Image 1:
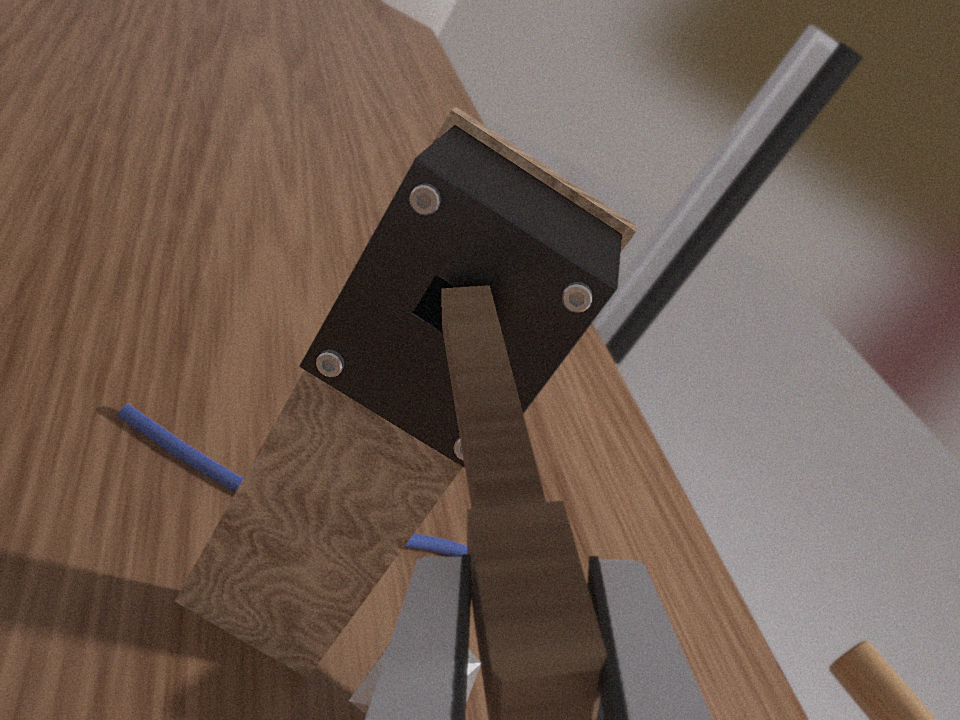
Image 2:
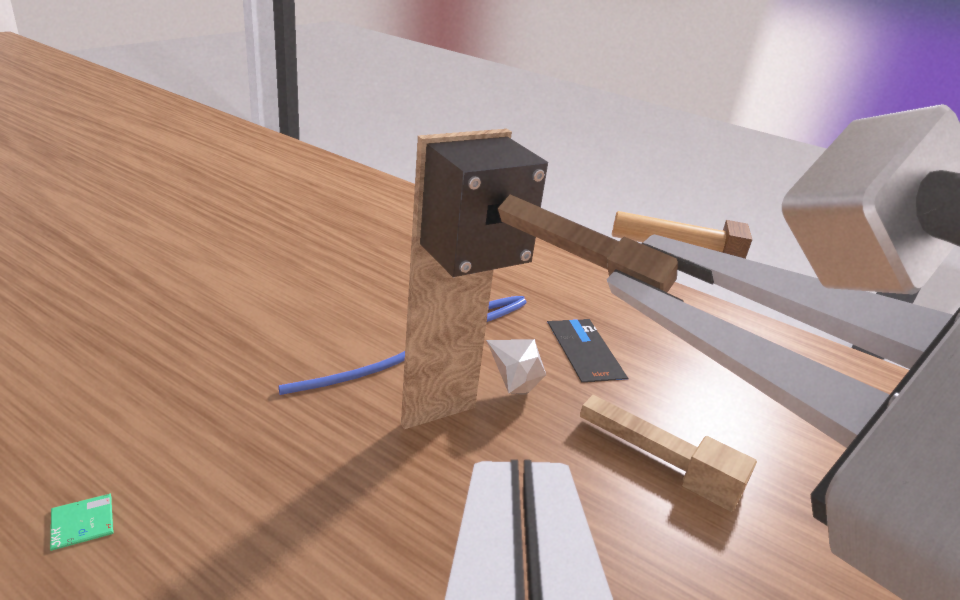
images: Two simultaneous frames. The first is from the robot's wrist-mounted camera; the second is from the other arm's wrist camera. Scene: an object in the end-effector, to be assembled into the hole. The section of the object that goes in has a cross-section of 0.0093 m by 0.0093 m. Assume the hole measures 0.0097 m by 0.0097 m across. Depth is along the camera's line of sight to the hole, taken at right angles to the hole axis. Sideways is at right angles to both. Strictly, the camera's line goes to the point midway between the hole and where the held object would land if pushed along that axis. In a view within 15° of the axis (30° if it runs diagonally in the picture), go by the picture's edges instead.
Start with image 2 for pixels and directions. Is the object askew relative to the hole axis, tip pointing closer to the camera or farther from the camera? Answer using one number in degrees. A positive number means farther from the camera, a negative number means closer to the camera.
-17
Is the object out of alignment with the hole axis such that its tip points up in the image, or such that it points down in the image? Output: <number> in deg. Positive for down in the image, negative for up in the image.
12
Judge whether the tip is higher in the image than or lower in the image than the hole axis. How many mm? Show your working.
Tip at (505, 208), hole at (495, 214)
Gap along the axis ≈ 2.4 mm
Pushed straight in, it lands at (503, 205)
Its miss has a component of 10.8 px up in the image
Scale that way ≈ 2.18 px/mm
Offset = 10.8 / 2.18 = 5.0 mm
=> 5.0 mm higher
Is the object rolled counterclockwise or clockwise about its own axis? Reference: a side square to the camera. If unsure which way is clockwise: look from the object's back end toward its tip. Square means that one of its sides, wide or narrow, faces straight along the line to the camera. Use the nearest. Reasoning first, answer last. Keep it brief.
Across its tip, its midline runs from (499, 215) to (511, 201)
Square to the camera, that would run from (501, 217) to (510, 198)
So it's rolled about 31° clockwise
=> clockwise
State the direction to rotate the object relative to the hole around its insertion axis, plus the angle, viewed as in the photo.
clockwise, 30°
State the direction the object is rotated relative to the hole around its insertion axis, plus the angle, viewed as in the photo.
counterclockwise, 30°
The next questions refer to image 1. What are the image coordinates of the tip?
(465, 307)
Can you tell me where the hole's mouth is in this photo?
(444, 307)
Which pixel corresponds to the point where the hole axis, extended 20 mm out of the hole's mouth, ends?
(420, 349)
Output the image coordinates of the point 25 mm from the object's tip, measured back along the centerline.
(482, 387)
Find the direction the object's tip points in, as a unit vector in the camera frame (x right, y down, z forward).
[-0.13, -0.60, 0.79]
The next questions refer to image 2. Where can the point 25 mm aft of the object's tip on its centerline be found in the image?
(550, 227)
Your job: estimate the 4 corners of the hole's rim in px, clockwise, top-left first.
(488, 205), (506, 203), (503, 222), (485, 224)
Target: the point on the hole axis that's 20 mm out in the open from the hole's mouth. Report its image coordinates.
(519, 232)
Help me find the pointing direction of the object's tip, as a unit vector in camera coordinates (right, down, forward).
[-0.77, -0.42, 0.48]
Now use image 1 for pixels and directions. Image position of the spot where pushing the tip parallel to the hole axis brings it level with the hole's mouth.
(467, 302)
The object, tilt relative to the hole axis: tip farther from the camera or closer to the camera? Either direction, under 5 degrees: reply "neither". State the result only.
neither
